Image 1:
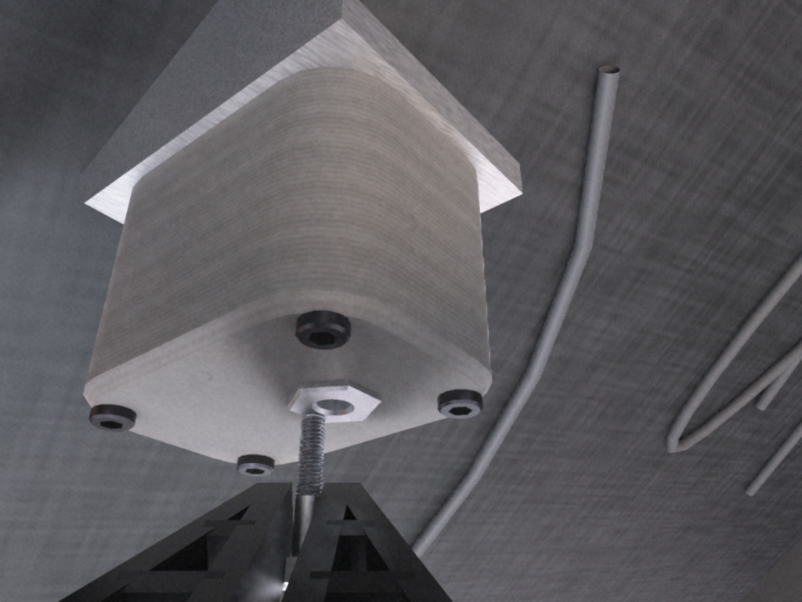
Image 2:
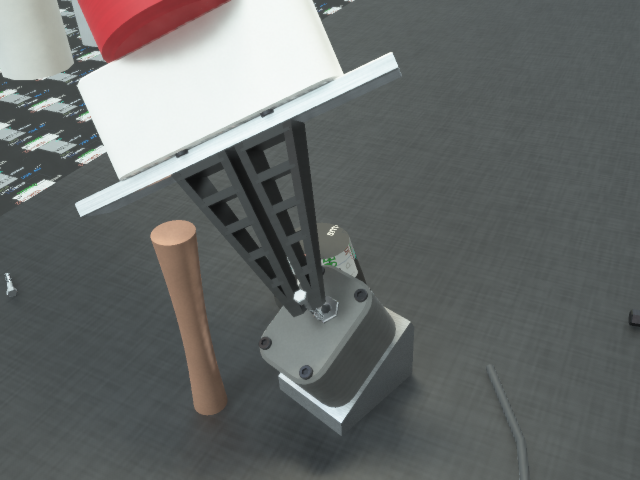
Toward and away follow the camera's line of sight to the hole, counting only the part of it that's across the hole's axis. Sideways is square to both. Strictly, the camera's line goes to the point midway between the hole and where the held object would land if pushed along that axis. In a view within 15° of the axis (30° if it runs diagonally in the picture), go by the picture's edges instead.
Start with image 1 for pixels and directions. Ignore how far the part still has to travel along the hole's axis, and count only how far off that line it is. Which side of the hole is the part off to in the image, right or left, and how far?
Left, 2 mm
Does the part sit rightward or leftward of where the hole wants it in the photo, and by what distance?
Leftward, 2 mm
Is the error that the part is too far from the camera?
Yes
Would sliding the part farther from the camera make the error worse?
Yes
